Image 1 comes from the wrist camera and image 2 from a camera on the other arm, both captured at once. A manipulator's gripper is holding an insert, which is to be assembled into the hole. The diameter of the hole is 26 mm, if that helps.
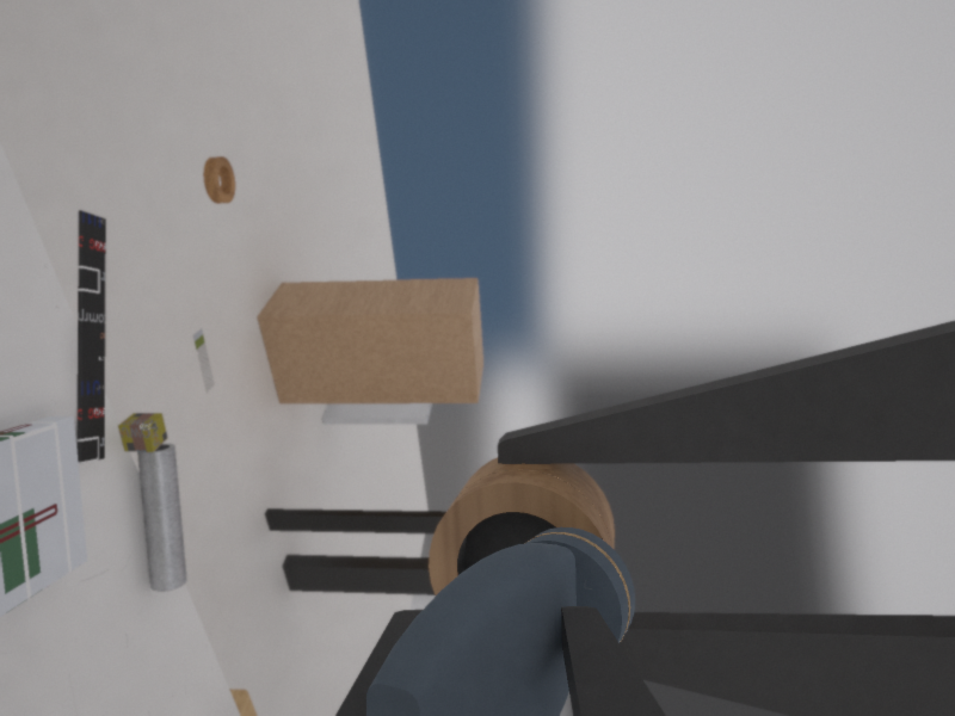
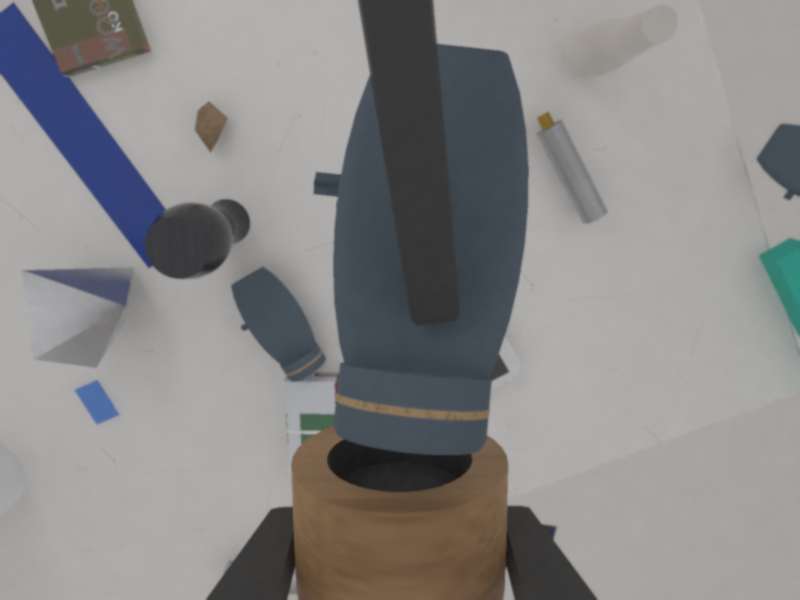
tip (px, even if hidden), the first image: (574, 588)
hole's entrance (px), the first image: (518, 572)
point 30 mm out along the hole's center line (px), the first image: (490, 653)
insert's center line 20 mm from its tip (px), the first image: (535, 628)
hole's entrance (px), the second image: (399, 455)
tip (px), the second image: (408, 438)
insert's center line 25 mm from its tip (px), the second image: (424, 280)
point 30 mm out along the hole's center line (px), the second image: (398, 290)
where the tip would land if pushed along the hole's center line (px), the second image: (409, 489)
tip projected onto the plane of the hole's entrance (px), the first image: (577, 568)

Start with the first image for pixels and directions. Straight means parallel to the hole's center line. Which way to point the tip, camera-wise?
Toward the camera.

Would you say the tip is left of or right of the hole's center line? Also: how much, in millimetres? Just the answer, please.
right, 11.4 mm

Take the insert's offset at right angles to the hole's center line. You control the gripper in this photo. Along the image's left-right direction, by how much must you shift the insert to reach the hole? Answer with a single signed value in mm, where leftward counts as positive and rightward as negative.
+11.4 mm

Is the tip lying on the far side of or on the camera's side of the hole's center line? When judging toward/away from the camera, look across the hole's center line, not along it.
camera's side

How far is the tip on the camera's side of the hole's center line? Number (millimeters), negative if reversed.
4.6

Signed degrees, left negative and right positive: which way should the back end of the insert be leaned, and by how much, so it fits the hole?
+15°

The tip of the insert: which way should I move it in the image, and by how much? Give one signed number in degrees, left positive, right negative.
15°

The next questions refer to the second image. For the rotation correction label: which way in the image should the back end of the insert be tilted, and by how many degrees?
Left, 6°

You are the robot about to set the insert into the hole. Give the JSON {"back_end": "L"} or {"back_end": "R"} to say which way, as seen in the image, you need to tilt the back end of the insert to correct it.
{"back_end": "L"}
